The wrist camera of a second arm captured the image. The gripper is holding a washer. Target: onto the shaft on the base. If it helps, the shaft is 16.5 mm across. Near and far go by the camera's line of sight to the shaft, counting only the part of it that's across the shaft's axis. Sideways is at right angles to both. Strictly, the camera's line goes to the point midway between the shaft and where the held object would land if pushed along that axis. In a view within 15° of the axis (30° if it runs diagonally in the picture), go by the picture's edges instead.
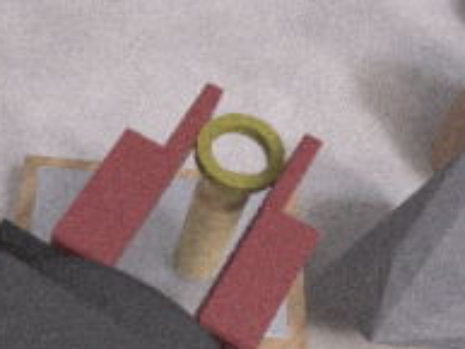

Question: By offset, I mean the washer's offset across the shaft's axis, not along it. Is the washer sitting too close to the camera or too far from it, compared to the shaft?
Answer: Too far
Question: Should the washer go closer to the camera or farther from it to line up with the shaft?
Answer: Closer
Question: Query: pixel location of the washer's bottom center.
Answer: [236, 158]
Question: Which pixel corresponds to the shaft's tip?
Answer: [223, 186]
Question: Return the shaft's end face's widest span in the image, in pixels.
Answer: 42 px
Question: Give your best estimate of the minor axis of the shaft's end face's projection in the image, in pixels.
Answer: 32 px
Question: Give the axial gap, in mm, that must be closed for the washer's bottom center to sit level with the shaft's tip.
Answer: 10 mm
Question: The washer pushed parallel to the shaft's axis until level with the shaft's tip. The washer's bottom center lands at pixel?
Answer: [229, 178]
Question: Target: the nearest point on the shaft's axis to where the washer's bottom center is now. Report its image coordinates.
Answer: [231, 166]
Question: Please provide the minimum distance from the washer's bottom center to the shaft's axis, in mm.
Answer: 4 mm
